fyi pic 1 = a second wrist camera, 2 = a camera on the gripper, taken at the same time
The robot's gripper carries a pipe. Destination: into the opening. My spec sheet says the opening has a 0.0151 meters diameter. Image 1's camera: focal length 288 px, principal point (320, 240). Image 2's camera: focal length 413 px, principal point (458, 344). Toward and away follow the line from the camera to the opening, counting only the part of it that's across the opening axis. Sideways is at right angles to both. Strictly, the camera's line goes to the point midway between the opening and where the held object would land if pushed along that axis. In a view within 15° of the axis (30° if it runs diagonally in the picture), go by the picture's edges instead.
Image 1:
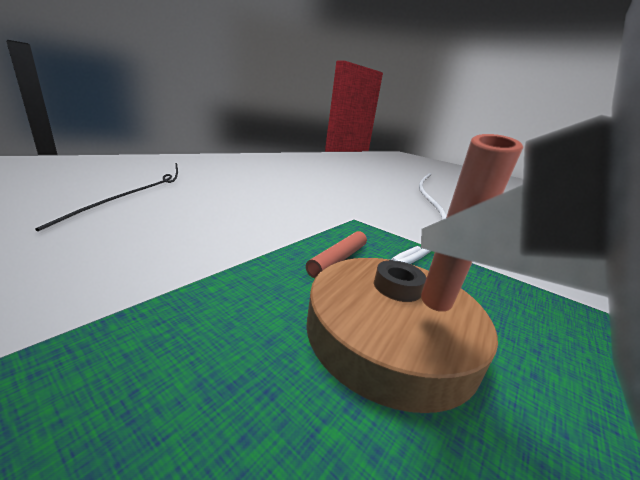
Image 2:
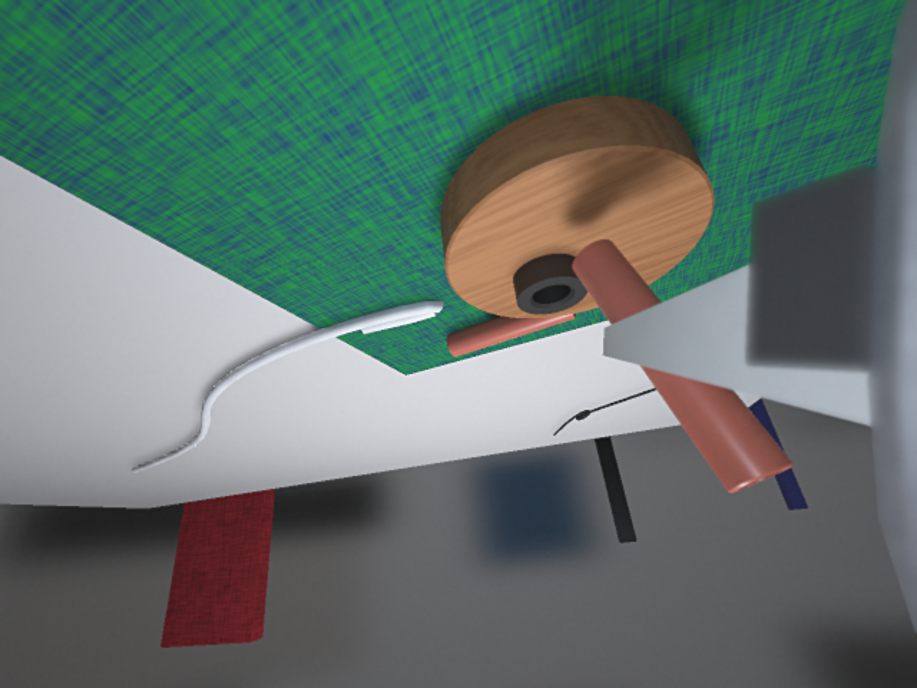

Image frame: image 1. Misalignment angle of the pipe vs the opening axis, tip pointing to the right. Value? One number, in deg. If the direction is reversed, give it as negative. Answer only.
0.5

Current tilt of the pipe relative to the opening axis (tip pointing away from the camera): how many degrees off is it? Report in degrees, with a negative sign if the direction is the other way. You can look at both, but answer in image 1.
16.2

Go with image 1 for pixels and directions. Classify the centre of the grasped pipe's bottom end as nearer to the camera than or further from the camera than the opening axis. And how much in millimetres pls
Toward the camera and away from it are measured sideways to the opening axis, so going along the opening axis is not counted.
24 mm nearer

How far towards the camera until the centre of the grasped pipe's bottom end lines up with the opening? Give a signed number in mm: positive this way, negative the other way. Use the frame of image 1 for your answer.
-24
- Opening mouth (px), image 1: (401, 272)
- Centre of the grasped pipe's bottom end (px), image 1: (437, 298)
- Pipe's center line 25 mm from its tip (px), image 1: (451, 260)
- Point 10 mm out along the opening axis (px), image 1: (405, 257)
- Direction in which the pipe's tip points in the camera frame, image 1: [0.01, 0.78, 0.63]
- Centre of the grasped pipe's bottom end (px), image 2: (593, 257)
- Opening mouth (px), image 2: (552, 297)
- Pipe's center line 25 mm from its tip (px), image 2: (635, 313)
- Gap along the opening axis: 5 mm
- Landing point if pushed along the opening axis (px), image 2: (590, 246)
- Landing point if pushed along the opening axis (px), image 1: (434, 306)

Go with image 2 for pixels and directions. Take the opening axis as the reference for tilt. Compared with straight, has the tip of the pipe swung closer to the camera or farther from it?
farther
